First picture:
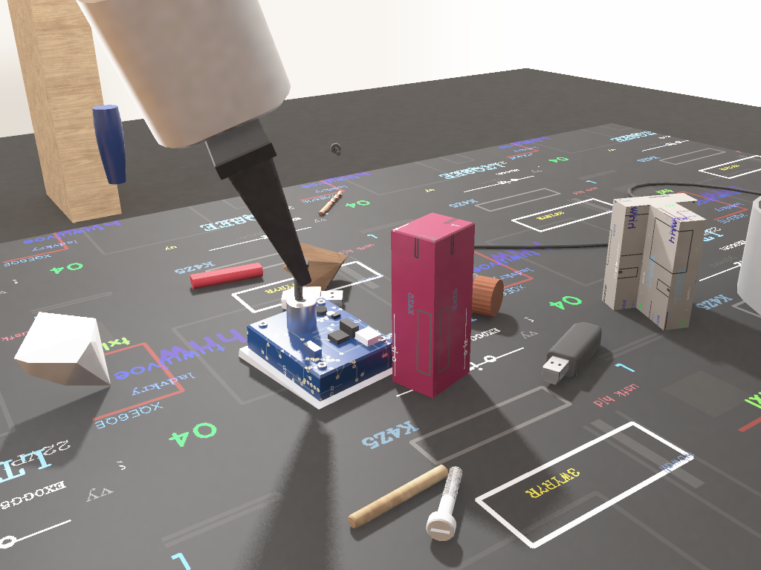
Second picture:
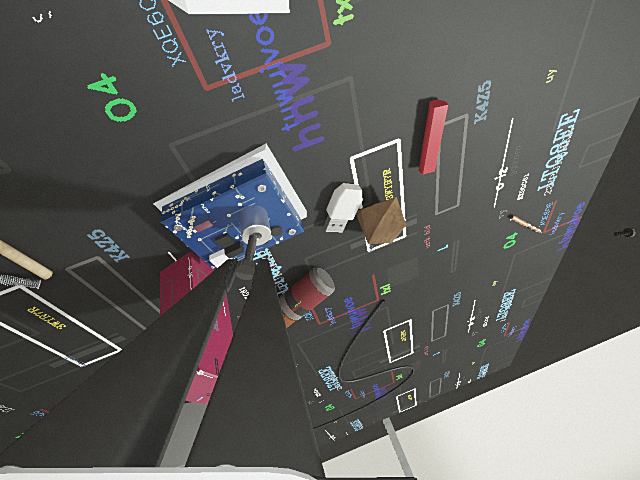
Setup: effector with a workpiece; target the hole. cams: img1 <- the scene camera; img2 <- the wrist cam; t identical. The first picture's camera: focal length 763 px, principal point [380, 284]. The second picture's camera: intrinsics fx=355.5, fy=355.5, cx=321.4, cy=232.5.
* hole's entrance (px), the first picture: [301, 299]
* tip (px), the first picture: [298, 298]
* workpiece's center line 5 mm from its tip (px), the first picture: [298, 290]
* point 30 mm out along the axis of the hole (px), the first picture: [300, 240]
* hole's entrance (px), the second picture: [256, 236]
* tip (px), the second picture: [253, 236]
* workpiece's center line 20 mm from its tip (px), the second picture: [246, 269]
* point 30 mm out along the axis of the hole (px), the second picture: [264, 287]
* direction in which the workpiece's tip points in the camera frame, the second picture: [0.00, -0.67, 0.74]
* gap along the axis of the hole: 0.17 cm
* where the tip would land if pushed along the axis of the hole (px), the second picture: [252, 234]
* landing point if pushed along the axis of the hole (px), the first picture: [298, 301]
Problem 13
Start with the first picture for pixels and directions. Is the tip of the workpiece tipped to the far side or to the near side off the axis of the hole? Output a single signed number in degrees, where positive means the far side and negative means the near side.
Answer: 14
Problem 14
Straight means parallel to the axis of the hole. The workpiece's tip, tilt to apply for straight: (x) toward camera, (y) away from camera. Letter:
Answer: x
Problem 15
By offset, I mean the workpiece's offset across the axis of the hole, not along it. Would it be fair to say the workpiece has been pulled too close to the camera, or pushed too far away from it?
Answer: pulled
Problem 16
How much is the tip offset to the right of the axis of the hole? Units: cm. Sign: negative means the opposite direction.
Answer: -0.12
